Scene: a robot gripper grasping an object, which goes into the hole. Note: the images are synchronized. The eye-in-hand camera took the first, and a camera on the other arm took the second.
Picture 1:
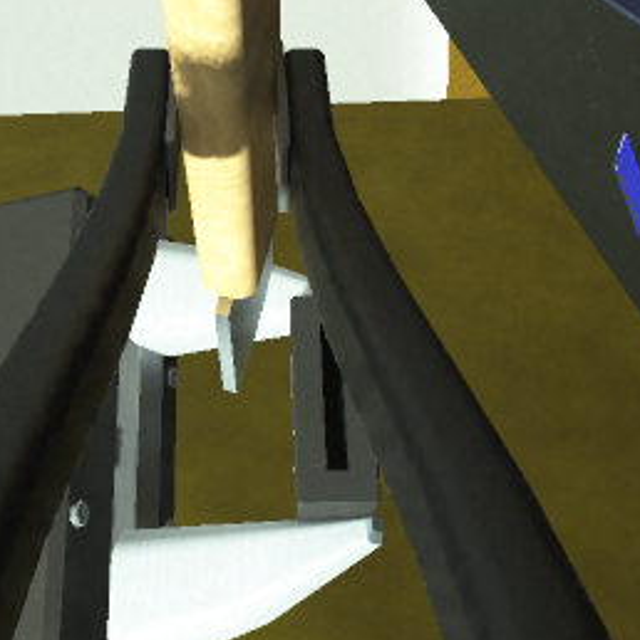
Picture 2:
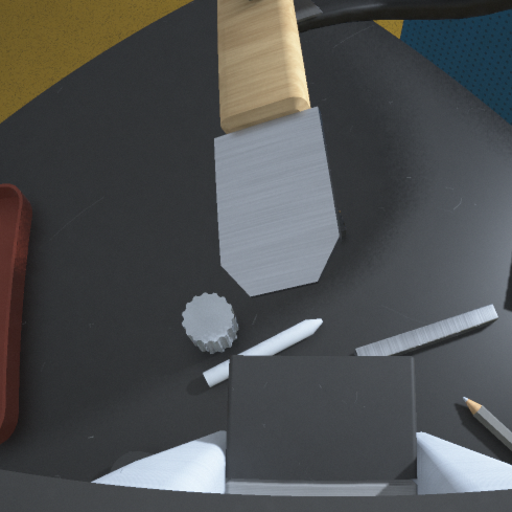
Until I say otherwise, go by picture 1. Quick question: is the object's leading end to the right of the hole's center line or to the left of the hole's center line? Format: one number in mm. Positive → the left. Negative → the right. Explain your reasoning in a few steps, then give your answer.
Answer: Tip at (250, 340), hole at (333, 394)
Gap along the axis ≈ 11.5 mm
Pushed straight in, it lands at (252, 356)
Its miss has a component of 79.8 px to the left
Scale that way ≈ 5.17 px/mm
Offset = 79.8 / 5.17 = 15.4 mm
Answer: +15.4

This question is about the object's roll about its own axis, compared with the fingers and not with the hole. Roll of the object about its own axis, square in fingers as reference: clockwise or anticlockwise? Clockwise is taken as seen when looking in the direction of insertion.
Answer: clockwise

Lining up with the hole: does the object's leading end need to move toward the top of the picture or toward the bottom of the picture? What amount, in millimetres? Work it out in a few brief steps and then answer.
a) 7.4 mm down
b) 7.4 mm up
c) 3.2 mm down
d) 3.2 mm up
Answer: Tip at (250, 340), hole at (333, 394)
Gap along the axis ≈ 11.5 mm
Pushed straight in, it lands at (252, 356)
Its miss has a component of 39.4 px toward the top of the picture
Scale that way ≈ 5.31 px/mm
Offset = 39.4 / 5.31 = 7.4 mm
Answer: a

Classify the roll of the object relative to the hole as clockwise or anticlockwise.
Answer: clockwise

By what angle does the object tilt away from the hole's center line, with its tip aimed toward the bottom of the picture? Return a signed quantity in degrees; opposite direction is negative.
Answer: +8

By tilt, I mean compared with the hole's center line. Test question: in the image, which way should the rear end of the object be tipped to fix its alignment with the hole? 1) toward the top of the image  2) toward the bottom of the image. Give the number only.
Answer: 2
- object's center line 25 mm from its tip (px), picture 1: (246, 283)
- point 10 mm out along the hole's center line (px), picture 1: (335, 382)
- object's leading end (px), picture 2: (284, 289)
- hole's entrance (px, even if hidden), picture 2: (321, 362)
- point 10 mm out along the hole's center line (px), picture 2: (322, 318)
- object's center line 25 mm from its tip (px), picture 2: (272, 181)
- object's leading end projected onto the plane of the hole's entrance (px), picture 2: (282, 347)
